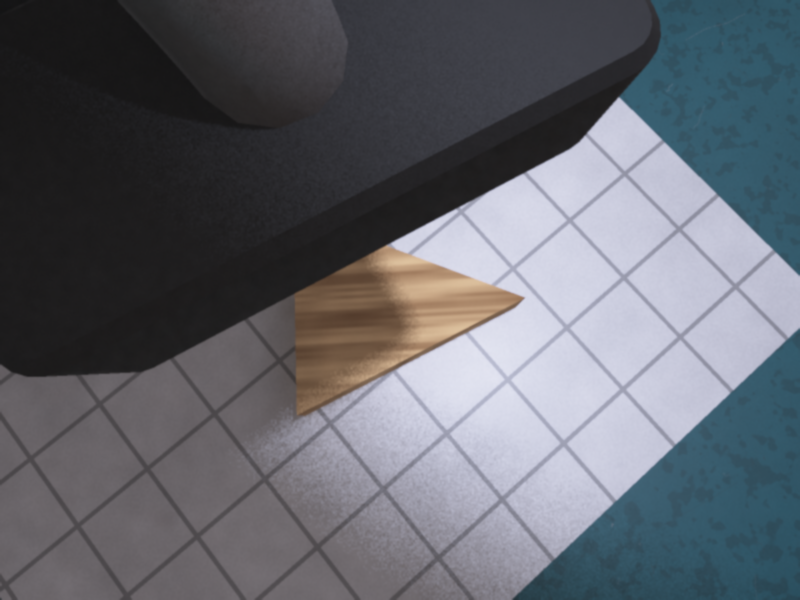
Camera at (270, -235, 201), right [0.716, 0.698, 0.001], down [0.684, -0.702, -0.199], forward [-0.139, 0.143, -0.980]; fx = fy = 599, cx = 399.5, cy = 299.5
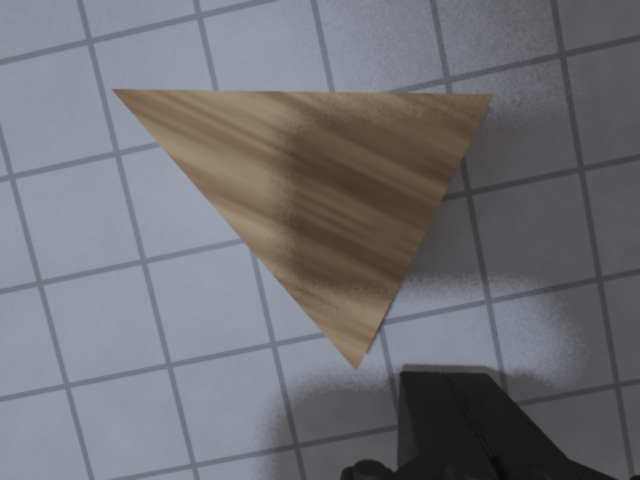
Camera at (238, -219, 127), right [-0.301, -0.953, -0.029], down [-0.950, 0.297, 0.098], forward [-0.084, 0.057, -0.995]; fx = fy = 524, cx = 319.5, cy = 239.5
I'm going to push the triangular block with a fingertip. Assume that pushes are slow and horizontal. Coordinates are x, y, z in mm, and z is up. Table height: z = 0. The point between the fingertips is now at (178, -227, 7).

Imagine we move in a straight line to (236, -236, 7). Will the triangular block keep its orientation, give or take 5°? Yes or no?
No

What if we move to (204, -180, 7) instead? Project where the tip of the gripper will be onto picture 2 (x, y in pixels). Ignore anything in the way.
(219, 373)
